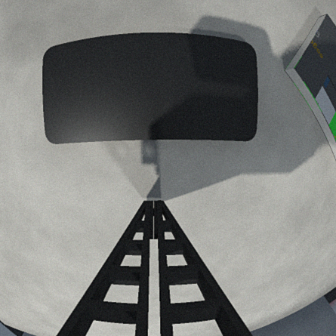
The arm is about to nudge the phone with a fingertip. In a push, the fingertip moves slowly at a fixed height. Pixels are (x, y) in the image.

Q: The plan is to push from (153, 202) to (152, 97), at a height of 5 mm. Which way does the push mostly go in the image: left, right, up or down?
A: up

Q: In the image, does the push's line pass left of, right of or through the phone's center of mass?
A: Through it

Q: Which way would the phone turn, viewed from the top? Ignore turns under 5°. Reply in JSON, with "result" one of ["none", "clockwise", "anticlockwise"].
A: {"result": "none"}
